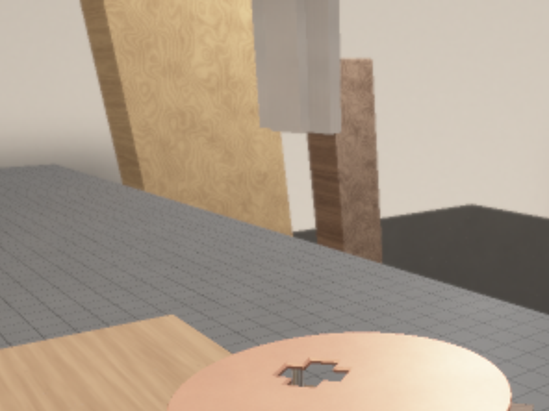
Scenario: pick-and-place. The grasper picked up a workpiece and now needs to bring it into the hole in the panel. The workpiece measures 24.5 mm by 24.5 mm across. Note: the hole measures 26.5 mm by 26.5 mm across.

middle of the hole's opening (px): (312, 371)
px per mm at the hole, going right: 2.6
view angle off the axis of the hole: 67 degrees
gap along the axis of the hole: 86 mm
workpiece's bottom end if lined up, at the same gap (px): (285, 130)
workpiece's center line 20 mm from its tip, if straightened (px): (294, 60)
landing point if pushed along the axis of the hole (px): (325, 368)
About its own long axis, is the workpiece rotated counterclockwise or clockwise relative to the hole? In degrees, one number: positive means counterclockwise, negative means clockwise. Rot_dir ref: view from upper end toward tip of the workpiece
0
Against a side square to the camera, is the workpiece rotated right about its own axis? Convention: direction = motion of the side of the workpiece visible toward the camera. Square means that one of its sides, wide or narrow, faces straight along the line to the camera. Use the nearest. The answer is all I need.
no
